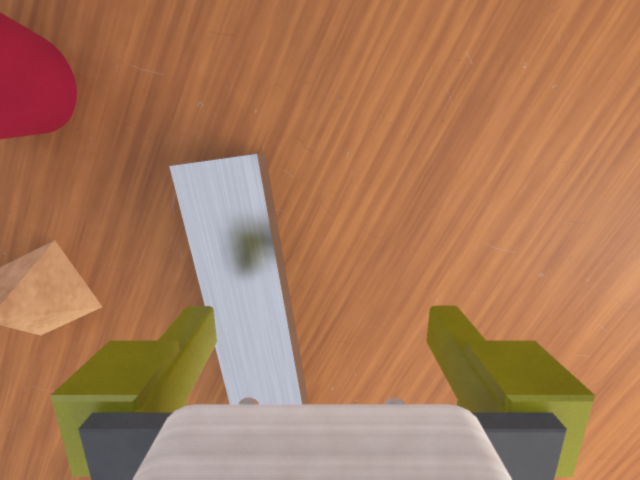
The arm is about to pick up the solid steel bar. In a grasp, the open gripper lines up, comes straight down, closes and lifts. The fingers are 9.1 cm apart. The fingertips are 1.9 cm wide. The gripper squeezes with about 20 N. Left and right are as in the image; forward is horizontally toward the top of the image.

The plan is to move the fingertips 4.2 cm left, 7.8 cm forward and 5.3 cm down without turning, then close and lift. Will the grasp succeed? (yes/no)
no

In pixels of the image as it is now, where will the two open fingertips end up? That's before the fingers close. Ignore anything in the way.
(152, 137) and (328, 137)

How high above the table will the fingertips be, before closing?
1.4 cm
